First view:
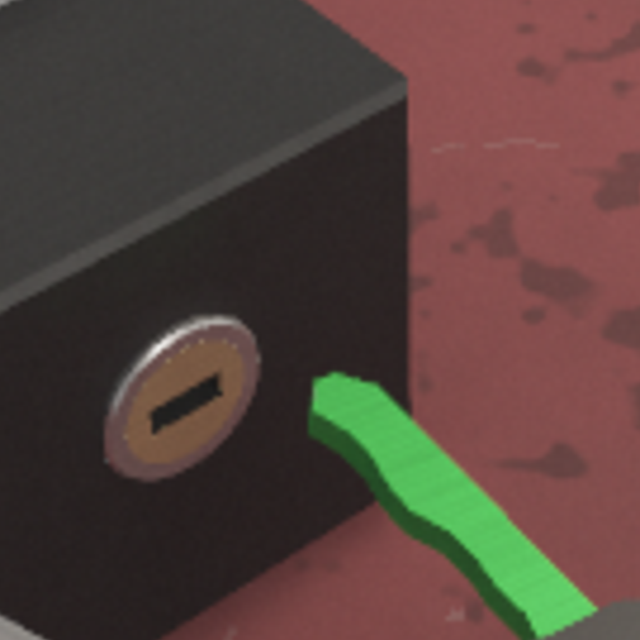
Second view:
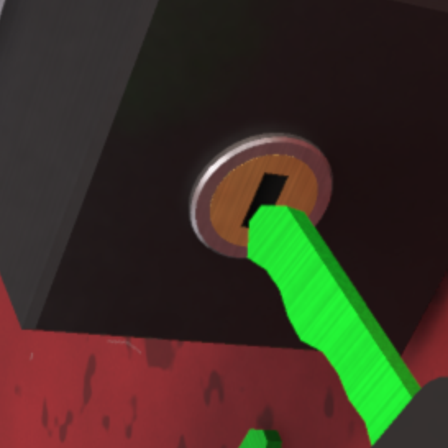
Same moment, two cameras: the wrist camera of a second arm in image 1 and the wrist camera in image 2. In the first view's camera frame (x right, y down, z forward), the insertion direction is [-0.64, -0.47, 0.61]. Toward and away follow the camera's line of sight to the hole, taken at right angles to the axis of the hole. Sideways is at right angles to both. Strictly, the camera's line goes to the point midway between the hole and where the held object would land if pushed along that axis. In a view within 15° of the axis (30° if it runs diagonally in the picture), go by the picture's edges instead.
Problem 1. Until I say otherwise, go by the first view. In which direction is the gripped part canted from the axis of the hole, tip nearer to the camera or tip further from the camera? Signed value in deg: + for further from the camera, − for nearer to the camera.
-4
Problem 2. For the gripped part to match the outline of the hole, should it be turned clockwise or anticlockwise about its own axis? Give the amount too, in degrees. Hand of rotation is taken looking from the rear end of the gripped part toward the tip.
14 degrees anticlockwise
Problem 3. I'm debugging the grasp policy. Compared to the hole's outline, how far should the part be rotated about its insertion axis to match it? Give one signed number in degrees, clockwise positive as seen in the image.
-14°
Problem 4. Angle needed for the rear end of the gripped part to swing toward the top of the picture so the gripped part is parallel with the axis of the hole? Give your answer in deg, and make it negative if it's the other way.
+4
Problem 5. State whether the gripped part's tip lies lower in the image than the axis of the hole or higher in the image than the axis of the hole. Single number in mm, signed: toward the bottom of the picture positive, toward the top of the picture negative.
-9.3
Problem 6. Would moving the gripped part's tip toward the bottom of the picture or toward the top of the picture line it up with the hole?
Down
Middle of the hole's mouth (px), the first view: (186, 402)
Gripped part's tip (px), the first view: (322, 388)
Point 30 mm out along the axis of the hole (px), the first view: (389, 596)
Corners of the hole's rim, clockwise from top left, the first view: (149, 410), (220, 370), (221, 395), (151, 436)
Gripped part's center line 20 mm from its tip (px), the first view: (462, 535)
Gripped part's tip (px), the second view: (264, 217)
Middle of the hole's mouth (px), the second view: (264, 201)
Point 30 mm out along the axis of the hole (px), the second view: (358, 369)
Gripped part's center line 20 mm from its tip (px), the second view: (343, 340)
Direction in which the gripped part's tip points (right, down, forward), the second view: [-0.47, -0.71, 0.52]
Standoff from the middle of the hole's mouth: 12.8 mm
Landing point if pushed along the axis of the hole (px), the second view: (226, 148)
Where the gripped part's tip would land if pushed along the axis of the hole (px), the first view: (237, 312)
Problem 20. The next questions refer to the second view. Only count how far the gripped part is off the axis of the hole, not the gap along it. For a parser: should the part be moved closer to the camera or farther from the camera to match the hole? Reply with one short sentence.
It should be moved farther from the camera.
